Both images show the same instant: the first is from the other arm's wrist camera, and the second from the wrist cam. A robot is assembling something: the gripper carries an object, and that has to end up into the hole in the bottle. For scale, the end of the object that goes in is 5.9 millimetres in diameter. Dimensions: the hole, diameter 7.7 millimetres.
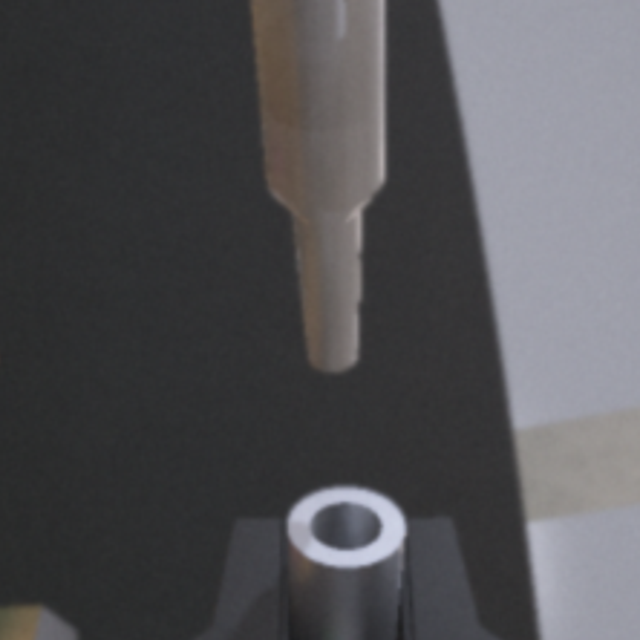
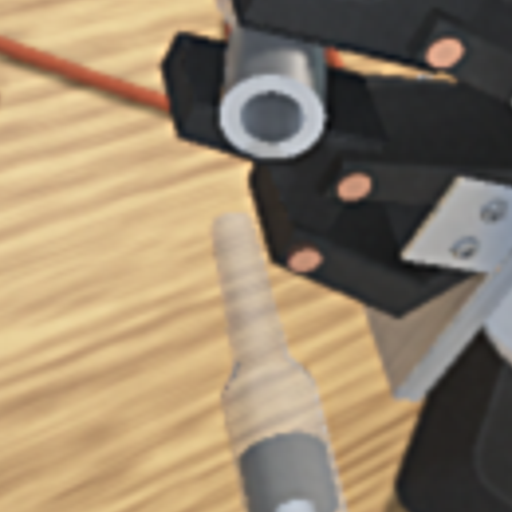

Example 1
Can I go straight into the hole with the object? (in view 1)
No. Swing the object's rear end 15 deg further from the camera, pivoting on its leading end. Shift the object 1.8 mm to the right and 3.2 mm nearer to the camera. Then slide it straight in.
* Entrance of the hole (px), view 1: (346, 525)
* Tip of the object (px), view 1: (332, 354)
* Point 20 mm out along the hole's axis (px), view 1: (350, 368)
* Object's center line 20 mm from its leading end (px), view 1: (325, 191)
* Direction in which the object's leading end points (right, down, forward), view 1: [0.04, 0.72, 0.69]
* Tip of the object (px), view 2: (231, 226)
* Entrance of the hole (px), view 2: (272, 117)
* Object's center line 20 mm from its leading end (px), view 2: (265, 378)
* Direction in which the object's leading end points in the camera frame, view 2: [-0.22, -0.78, 0.59]
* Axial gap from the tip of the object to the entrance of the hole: 19.5 mm
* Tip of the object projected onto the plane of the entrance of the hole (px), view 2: (241, 117)
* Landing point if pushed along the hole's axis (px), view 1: (330, 505)
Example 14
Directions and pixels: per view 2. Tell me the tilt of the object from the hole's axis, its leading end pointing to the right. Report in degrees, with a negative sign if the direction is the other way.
-13
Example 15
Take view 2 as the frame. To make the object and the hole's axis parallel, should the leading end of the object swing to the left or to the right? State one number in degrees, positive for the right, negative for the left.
+13
